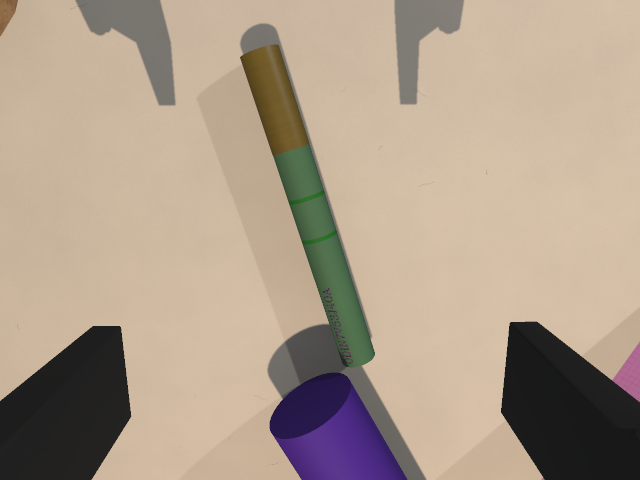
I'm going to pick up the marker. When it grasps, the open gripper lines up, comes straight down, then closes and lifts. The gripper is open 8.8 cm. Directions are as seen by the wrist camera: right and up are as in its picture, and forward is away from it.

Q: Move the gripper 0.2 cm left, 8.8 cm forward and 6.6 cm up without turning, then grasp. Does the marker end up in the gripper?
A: Yes

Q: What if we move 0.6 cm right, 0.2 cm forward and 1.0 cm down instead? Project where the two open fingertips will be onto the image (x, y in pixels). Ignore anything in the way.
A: (155, 413) and (525, 409)

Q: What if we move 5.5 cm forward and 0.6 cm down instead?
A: (191, 346) and (443, 343)

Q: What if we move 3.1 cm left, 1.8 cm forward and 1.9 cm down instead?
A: (38, 426) and (364, 422)

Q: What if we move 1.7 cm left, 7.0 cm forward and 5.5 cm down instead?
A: (157, 465) and (388, 462)
